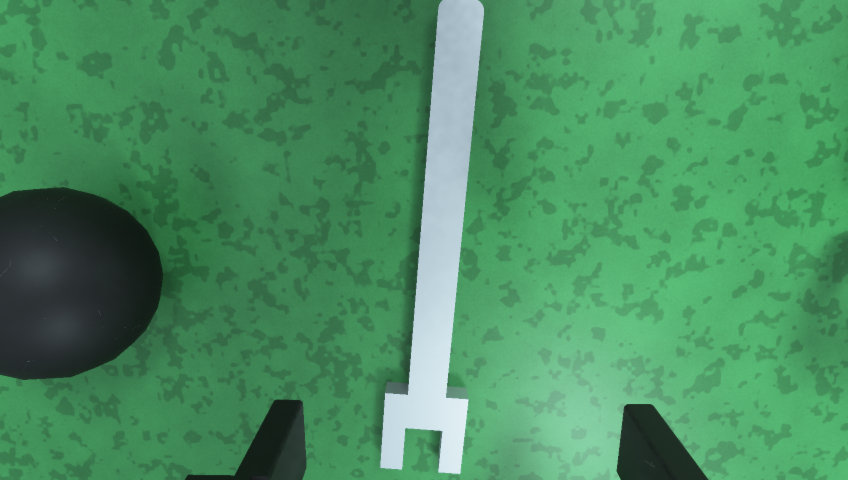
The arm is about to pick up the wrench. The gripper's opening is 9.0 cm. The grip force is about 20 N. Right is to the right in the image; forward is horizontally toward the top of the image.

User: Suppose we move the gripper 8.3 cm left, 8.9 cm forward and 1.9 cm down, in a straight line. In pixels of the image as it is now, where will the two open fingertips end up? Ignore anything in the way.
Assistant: [10, 116] and [328, 118]

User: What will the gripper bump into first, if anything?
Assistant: Nothing

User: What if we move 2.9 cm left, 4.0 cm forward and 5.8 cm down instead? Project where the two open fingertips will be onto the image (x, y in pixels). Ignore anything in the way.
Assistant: [258, 247] and [498, 249]

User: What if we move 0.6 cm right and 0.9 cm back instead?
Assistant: [325, 461] and [635, 465]
